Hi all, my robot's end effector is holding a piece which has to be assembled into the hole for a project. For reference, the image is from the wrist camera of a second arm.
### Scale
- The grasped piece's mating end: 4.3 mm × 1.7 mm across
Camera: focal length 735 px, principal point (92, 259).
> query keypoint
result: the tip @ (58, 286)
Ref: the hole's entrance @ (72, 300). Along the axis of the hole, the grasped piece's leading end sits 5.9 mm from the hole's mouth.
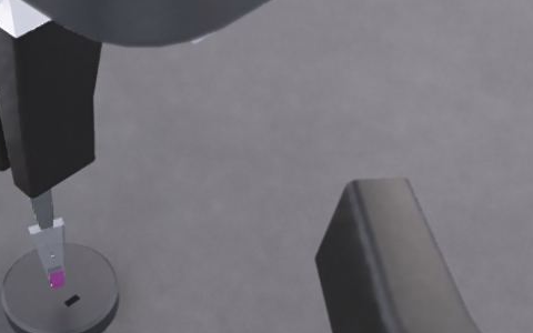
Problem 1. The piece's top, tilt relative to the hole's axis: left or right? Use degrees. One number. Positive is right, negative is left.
-0.9
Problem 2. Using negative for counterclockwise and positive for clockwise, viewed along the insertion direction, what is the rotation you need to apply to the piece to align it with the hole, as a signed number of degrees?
-21.3°
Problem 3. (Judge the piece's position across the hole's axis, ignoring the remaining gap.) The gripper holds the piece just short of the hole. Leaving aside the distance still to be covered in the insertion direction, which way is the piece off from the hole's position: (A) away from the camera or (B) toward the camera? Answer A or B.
A
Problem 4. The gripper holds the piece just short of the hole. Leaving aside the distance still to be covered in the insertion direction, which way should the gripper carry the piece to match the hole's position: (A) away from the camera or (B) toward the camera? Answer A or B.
B
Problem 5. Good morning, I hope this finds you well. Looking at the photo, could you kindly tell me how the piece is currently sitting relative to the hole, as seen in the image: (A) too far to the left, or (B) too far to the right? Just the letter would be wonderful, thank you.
A
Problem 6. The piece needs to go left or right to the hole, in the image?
Right
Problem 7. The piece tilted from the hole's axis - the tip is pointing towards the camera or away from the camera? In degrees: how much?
4.1° towards
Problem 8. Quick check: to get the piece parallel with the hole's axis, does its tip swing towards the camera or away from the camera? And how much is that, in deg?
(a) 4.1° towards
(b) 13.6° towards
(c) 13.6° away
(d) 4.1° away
d
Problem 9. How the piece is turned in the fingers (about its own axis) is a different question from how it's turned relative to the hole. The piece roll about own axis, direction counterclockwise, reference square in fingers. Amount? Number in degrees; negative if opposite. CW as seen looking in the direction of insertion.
-21.3
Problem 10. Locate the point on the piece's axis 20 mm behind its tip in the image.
(49, 240)
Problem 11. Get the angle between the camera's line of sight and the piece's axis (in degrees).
42.2
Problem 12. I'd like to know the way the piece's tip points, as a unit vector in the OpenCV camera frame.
[0.10, 0.68, 0.72]
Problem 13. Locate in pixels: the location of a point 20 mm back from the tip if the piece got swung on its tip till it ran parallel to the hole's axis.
(50, 243)
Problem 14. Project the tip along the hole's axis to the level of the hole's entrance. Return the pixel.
(60, 297)
